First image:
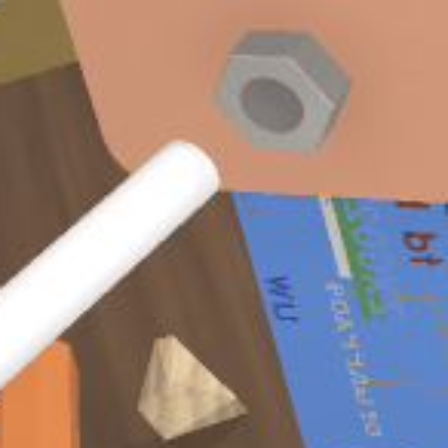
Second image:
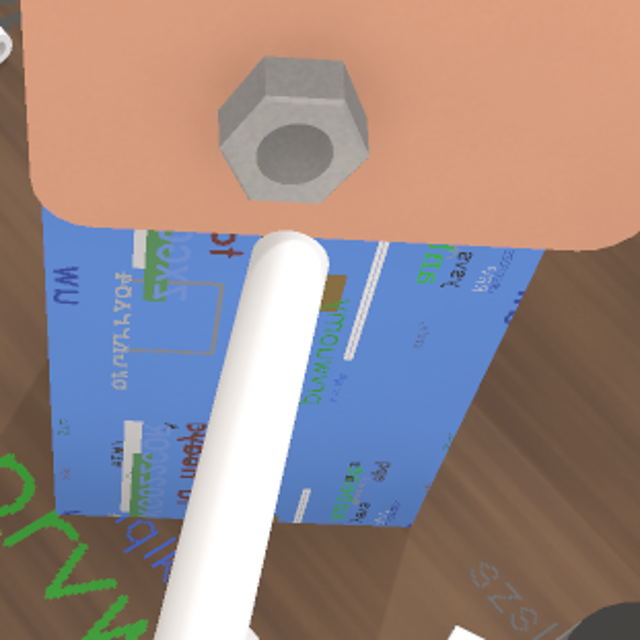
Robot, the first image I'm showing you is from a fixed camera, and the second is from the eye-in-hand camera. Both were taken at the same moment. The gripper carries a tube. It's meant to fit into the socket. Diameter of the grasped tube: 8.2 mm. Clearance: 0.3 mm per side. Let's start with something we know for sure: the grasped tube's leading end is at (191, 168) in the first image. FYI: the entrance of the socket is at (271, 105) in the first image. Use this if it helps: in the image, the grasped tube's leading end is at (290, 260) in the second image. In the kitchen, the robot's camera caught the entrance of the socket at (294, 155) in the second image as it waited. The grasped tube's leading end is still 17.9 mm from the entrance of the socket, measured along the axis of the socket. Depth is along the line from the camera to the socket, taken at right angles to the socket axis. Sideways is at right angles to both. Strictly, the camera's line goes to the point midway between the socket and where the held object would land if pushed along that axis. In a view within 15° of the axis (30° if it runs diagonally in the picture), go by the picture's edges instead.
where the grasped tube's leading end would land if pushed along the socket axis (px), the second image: (285, 131)
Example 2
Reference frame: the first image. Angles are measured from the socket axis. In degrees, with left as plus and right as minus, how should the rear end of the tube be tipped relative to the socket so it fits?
-10°
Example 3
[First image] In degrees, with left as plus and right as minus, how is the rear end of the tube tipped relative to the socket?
+10°
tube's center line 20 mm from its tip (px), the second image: (253, 414)
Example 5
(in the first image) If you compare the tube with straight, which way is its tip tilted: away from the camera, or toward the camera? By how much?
Toward the camera, 8 degrees
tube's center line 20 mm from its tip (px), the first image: (79, 267)
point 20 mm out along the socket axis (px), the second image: (300, 298)
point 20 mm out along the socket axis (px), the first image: (201, 201)
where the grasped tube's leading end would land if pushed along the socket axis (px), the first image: (254, 84)
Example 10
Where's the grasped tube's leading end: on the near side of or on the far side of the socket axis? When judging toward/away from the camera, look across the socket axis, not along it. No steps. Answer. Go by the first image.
near side
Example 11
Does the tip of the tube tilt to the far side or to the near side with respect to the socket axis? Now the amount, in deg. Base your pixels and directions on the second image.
3 degrees to the far side
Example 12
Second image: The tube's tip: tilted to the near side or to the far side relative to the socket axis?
far side
